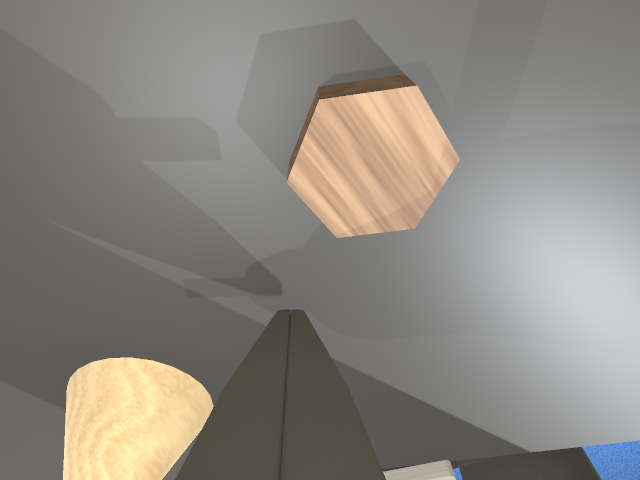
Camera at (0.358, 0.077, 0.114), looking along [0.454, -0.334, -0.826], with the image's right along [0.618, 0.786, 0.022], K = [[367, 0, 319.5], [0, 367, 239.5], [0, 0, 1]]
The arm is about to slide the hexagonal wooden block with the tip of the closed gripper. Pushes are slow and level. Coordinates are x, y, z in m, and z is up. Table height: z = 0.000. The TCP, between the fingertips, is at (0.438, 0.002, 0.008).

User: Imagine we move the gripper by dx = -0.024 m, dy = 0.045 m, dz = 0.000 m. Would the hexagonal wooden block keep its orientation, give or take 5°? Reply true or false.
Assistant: true

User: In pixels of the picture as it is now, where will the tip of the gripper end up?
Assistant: (346, 214)

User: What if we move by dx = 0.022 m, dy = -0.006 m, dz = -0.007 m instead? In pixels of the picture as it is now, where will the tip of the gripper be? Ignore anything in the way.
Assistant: (312, 335)

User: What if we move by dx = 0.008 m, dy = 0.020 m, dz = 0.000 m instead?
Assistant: (342, 302)
